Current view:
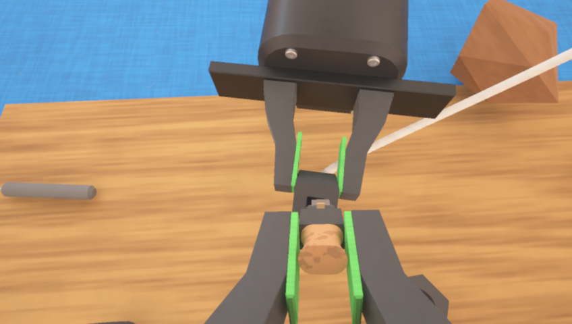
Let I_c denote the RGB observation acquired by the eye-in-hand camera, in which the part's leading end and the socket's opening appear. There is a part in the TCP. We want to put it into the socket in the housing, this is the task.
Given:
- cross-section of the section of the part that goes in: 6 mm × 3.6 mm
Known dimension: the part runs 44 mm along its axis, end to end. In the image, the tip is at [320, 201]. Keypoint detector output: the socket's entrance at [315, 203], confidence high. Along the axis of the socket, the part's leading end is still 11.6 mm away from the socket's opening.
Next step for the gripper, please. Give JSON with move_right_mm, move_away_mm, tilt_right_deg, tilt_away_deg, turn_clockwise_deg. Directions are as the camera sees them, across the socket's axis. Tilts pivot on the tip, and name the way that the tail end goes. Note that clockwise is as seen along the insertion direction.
{"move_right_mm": -2.0, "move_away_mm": 4.2, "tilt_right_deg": 0, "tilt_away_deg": 0, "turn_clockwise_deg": 9}
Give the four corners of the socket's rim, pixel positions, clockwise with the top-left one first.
[307, 196], [324, 198], [323, 209], [305, 207]
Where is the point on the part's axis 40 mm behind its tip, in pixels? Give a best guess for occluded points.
[322, 252]
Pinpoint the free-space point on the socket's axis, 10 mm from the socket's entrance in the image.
[315, 211]
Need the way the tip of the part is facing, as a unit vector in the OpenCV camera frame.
[0.10, -0.18, 0.98]
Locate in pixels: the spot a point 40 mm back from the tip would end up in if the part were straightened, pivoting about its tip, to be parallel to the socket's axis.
[322, 252]
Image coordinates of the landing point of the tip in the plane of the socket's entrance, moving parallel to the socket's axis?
[320, 192]
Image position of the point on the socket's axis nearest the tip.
[315, 212]
